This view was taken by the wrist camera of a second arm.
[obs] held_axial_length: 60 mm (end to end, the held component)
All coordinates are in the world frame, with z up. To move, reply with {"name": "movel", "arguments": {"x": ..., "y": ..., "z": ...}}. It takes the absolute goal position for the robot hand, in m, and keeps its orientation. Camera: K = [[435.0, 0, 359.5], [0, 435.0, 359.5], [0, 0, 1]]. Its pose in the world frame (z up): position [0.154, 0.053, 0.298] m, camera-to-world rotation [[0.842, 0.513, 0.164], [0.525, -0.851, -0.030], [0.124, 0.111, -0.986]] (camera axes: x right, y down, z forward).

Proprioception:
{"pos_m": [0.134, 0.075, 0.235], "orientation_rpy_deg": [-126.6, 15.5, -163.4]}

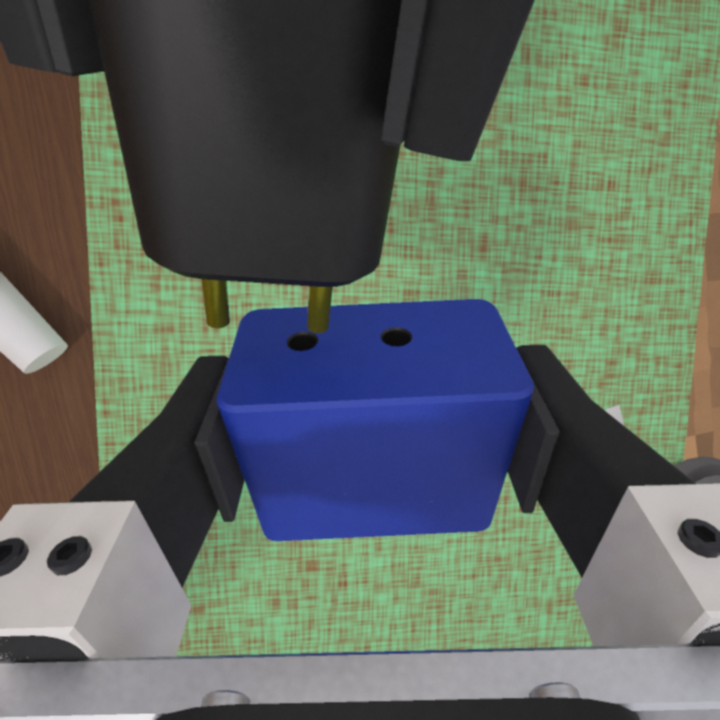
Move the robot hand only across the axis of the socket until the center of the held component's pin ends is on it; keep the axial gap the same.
{"name": "movel", "arguments": {"x": 0.147, "y": 0.084, "z": 0.237}}
